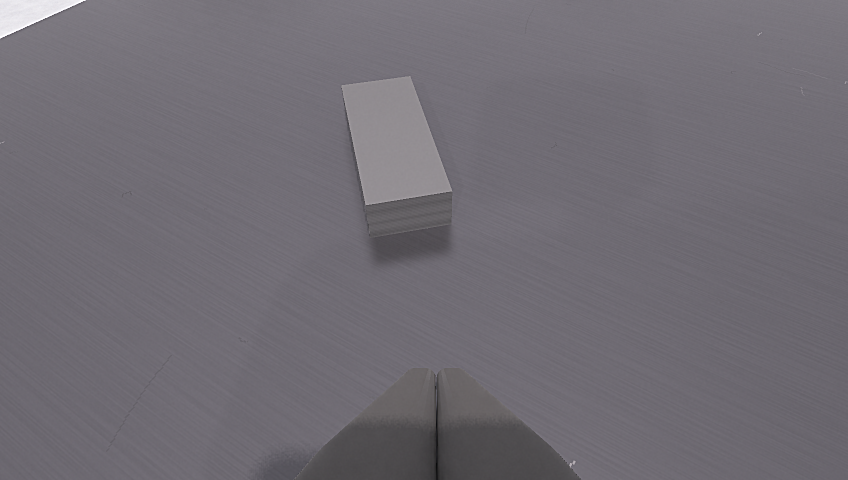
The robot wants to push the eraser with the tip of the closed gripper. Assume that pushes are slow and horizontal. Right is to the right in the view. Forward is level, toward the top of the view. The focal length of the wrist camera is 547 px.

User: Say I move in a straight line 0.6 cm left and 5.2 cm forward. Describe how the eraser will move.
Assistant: It slides along with almost no turn.
